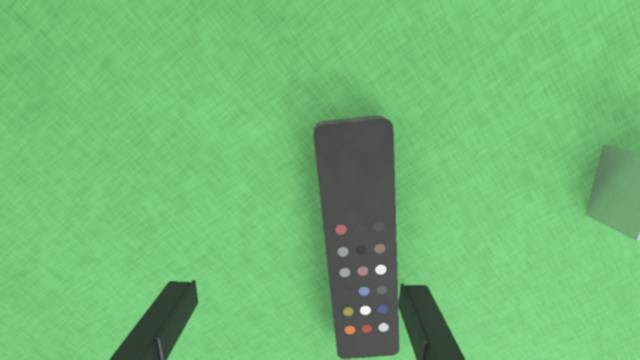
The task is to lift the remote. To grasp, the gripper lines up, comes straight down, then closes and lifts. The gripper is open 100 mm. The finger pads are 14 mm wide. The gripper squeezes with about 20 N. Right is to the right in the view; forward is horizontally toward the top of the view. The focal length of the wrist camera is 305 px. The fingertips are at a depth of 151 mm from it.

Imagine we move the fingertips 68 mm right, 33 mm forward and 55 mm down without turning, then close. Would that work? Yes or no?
No

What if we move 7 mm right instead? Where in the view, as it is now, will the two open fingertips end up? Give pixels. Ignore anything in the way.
(211, 291) and (413, 294)

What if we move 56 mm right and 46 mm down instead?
(312, 244) and (469, 247)
